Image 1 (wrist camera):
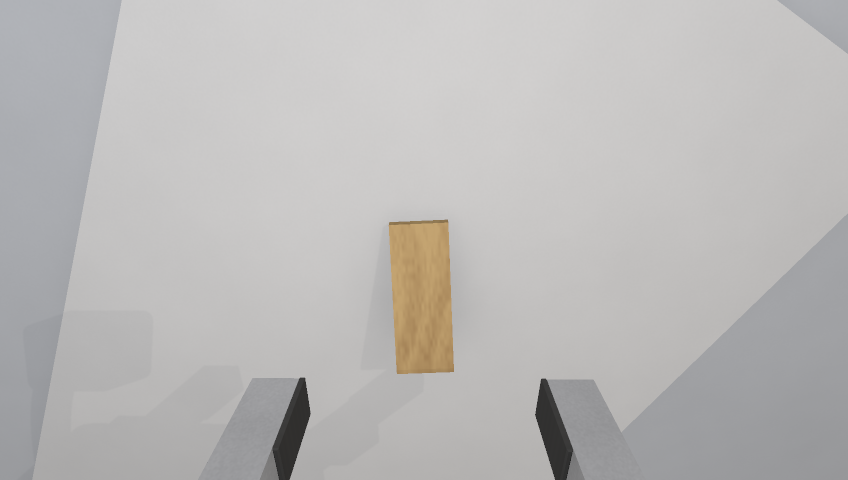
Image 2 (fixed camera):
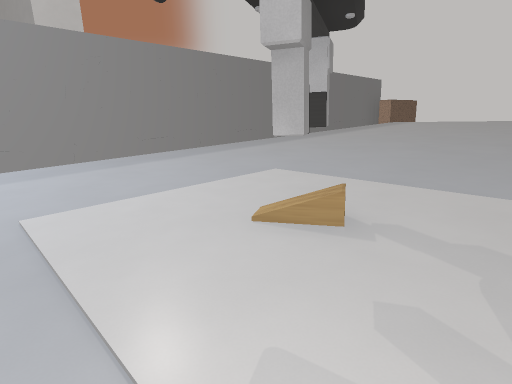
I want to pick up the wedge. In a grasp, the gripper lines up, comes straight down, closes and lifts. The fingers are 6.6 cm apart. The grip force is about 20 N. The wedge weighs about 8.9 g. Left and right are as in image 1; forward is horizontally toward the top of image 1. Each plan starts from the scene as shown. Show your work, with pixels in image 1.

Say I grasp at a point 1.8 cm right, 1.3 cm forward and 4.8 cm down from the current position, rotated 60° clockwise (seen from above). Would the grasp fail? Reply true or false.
Open fingertips: [427, 204] and [505, 335]
Their height above the table: 0.7 cm
Way in: clear.
The fingers overlap it by 0.3 cm from their tips.
They meet a corner or a slope.
That's too steep for friction to hold.
Answer: true

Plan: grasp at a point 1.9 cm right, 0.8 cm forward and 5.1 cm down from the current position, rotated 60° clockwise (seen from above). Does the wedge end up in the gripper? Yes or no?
Open fingertips: [430, 213] and [505, 340]
Their height above the table: 0.4 cm
Way in: clear.
The fingers overlap it by 0.7 cm from their tips.
They meet a corner or a slope.
That's too steep for friction to hold.
Answer: No

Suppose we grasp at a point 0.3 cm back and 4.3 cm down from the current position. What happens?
Open fingertips: [339, 315] and [508, 316]
Their height above the table: 1.1 cm
Way in: clear.
The fingers overlap it by 0.6 cm from their tips.
Width at the pads: 2.2 cm
Once gripped, the pads press on it head-on.
Weight: about 8.9 g
Center of mass: [422, 308], 0.1 cm horizontally from the middle of where it's gripped
The pads can hold that.
Answer: It's held firmly, and lifts cleanly.

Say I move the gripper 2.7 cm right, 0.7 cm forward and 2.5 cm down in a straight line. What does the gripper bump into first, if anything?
Path of the gripper's tip: [423, 396] to [502, 324]
Height above the table: 5.4 cm to 2.9 cm
Nothing is in the way.
Answer: Nothing

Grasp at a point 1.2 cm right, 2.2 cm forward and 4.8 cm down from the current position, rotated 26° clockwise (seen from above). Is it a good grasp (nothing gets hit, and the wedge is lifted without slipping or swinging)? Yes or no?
Open fingertips: [373, 215] and [529, 285]
Their height above the table: 0.6 cm
Way in: clear.
The fingers overlap it by 0.3 cm from their tips.
They meet a corner or a slope.
That's too steep for friction to hold.
Answer: No
